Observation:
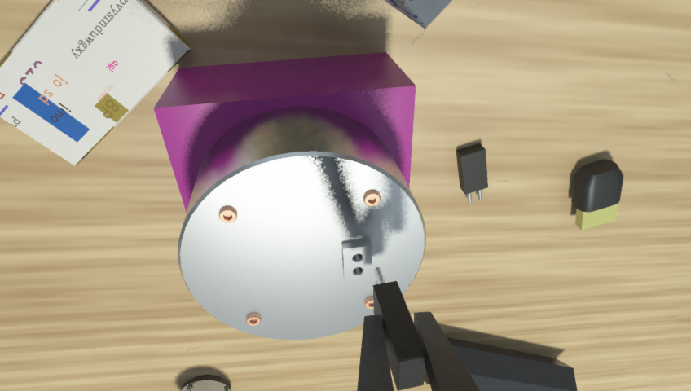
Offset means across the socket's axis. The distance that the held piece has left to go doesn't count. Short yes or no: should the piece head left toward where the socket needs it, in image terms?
Yes

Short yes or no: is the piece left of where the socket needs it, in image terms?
No

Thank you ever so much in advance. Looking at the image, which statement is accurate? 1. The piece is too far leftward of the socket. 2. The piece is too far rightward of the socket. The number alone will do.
2

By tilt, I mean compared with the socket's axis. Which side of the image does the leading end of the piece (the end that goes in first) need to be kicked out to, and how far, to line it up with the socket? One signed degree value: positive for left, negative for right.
-2.0°
